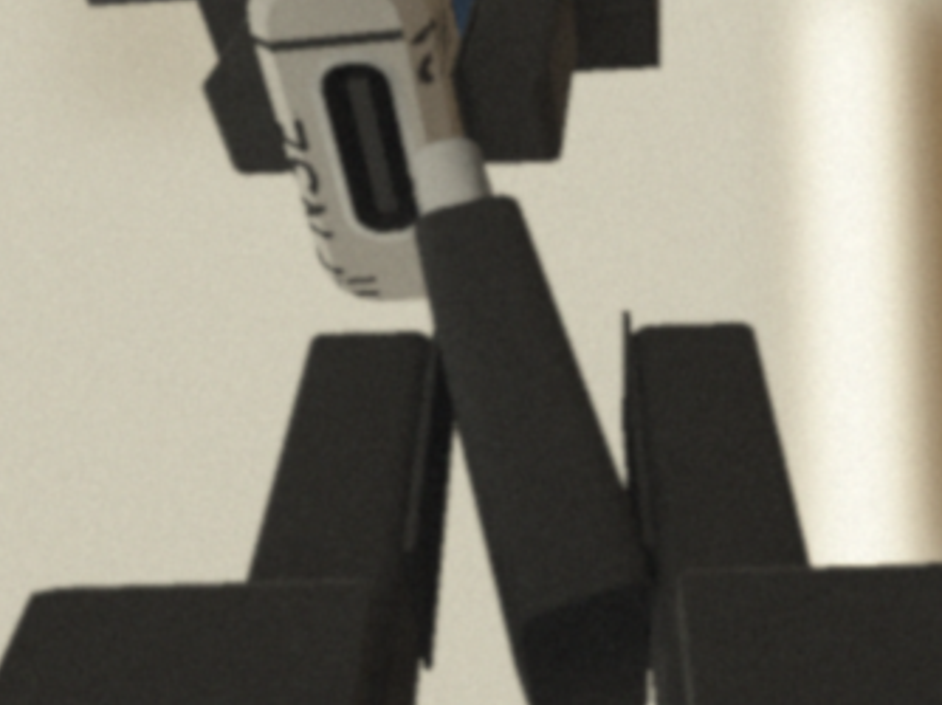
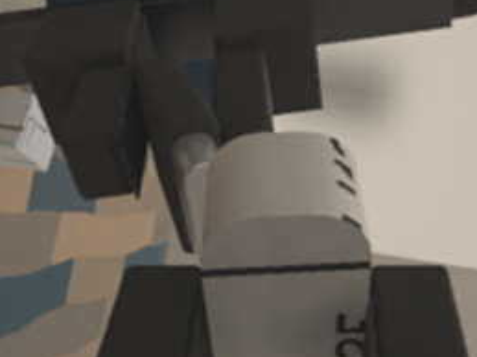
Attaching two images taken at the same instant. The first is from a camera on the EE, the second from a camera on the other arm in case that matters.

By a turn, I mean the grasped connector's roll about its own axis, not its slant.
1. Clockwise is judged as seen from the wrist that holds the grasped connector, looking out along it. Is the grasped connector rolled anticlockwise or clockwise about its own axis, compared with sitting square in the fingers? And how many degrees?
Anticlockwise, 1.6°
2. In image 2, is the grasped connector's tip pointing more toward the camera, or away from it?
Toward
